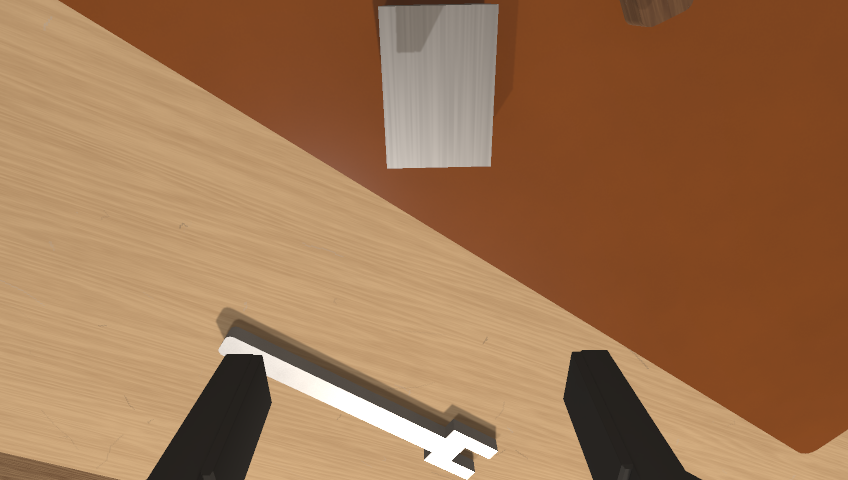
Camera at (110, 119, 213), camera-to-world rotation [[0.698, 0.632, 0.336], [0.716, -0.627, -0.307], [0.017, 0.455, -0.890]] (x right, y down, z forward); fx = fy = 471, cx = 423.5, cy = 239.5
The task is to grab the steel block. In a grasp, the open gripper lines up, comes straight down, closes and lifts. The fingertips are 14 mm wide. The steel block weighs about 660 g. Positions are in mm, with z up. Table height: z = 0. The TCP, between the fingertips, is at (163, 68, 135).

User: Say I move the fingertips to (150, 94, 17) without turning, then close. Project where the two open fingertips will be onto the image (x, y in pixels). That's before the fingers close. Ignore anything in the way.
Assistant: (361, 124) and (518, 123)

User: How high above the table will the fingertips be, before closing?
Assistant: 17 mm

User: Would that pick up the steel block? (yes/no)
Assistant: yes

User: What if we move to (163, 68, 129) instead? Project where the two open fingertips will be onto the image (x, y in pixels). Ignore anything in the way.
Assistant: (277, 358) and (559, 355)

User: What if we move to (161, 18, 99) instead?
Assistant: (199, 379) and (405, 376)

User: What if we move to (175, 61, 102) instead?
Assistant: (318, 334) and (538, 331)

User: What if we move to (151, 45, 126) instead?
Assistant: (181, 376) and (451, 373)

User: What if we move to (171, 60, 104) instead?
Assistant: (304, 332) and (529, 329)

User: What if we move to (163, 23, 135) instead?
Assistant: (154, 477) and (418, 473)
